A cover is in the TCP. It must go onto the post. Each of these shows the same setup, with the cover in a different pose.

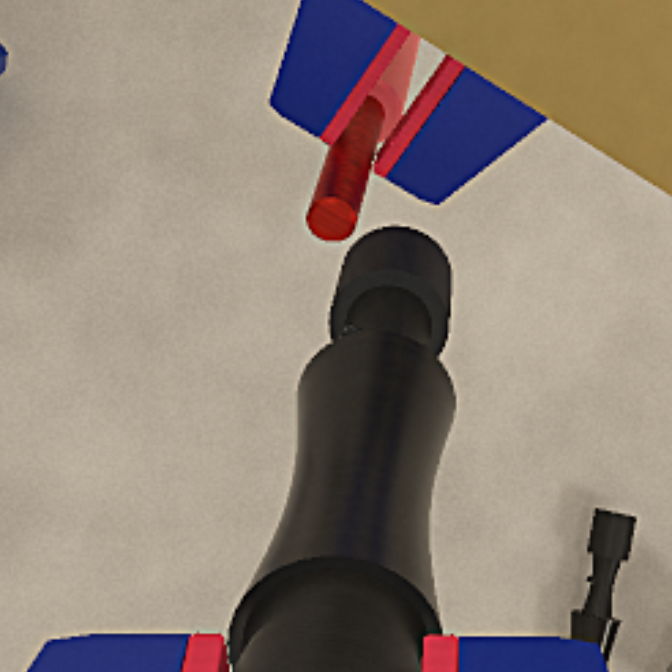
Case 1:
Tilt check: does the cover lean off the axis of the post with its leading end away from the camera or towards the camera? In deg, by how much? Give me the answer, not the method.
8.0° away
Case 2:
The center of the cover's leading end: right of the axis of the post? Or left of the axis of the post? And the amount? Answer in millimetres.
8 mm right
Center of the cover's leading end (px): [396, 276]

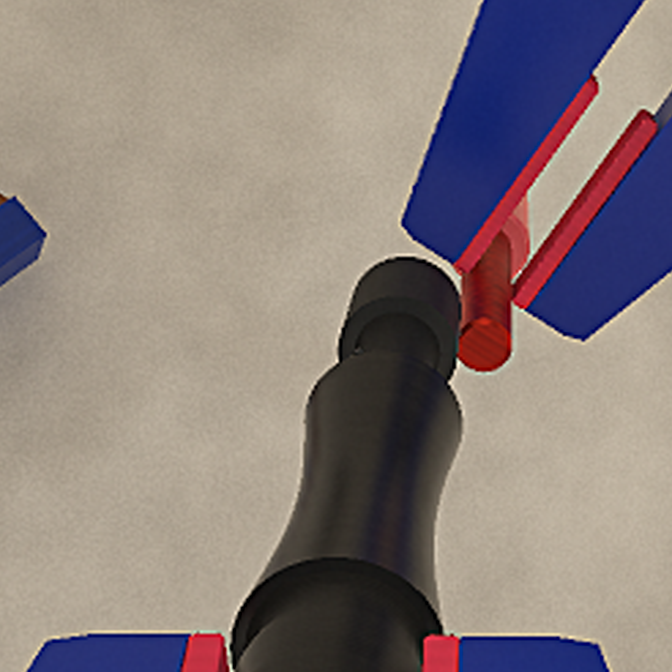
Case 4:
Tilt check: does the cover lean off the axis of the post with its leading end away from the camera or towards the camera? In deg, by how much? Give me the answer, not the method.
0.0°
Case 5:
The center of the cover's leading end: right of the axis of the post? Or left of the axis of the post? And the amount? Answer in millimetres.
8 mm left
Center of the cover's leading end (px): [406, 307]

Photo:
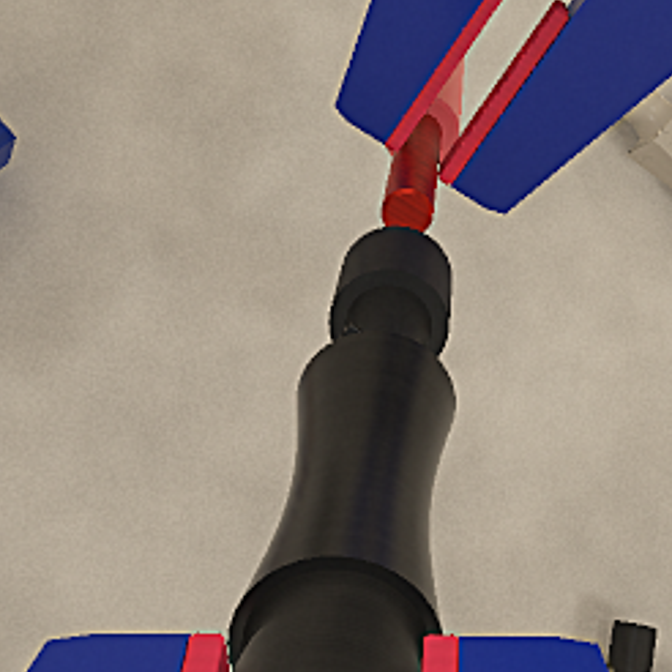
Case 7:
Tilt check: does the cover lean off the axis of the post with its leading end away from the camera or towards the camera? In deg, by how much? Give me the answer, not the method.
0.0°
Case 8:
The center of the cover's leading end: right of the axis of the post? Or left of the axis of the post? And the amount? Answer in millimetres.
0 mm
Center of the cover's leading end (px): [396, 276]
